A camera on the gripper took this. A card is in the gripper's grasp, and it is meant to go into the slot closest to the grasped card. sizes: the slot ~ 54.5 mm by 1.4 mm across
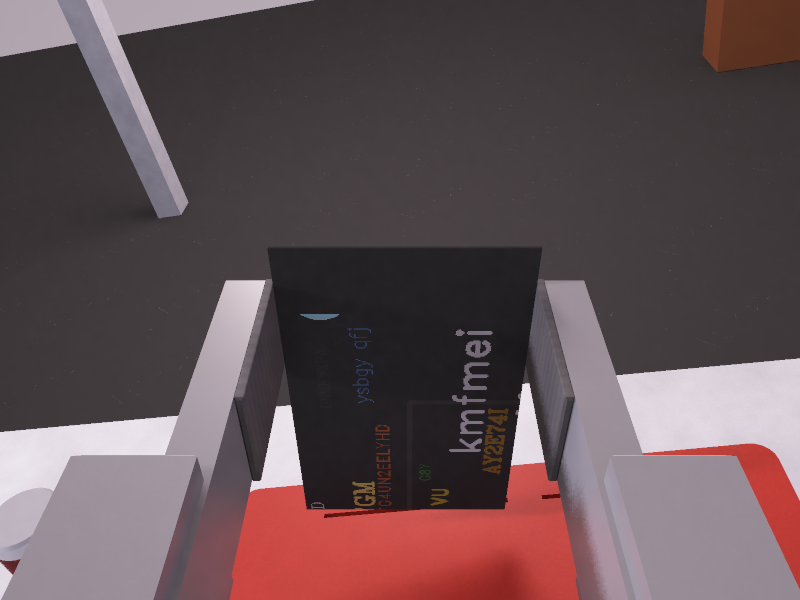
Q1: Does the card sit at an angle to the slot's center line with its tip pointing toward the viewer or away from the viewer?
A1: away
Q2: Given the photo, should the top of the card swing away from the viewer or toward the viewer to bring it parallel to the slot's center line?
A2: away
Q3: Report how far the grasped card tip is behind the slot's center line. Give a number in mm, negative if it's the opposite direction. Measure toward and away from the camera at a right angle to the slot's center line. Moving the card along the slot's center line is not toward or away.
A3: -7.5
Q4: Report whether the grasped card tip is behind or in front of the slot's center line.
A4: in front
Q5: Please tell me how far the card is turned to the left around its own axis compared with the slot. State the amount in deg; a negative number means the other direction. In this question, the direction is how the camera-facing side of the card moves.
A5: -1
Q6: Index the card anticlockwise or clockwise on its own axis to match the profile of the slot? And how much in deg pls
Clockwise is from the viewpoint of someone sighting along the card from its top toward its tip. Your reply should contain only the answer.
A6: 1° clockwise
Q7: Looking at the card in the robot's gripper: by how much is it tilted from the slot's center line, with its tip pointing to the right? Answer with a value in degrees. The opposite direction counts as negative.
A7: -10
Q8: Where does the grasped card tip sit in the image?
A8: (405, 508)
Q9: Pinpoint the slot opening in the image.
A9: (414, 508)
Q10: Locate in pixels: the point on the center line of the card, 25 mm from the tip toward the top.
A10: (405, 448)
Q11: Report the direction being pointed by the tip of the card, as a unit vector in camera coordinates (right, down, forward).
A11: [0.00, 0.79, 0.61]
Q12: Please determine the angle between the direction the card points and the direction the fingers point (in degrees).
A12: 90
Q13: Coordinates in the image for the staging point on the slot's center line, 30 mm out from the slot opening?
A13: (395, 441)
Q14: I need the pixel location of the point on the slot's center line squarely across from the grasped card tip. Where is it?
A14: (407, 484)
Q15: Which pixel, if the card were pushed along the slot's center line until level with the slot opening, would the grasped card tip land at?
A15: (412, 532)
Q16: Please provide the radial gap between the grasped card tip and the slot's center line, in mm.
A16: 7.9
